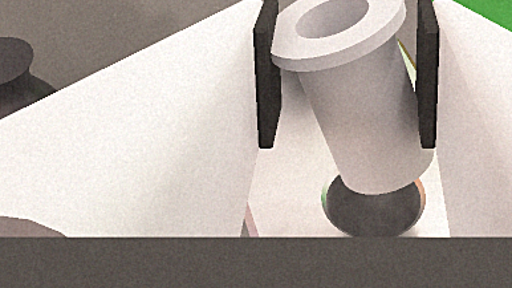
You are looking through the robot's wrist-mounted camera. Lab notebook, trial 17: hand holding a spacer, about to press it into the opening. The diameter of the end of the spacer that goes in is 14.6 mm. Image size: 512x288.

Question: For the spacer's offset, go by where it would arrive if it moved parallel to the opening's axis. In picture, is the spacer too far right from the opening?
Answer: Yes

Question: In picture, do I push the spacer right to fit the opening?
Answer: No

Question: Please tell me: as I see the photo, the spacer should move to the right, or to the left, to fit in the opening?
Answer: To the left

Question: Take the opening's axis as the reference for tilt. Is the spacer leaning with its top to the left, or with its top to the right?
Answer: Top to the left

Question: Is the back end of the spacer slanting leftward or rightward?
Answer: It slants leftward.

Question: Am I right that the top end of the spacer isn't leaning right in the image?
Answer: Yes

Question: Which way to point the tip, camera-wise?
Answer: Away from the camera.

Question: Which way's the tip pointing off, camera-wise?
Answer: Toward the camera.

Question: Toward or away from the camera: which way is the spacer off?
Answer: Toward the camera

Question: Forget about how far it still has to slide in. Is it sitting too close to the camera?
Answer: Yes
